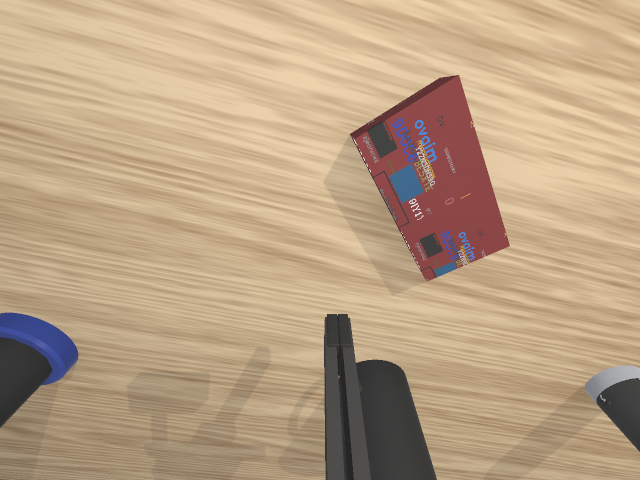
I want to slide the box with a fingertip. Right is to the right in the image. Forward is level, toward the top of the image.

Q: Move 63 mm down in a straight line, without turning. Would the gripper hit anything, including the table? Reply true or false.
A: false
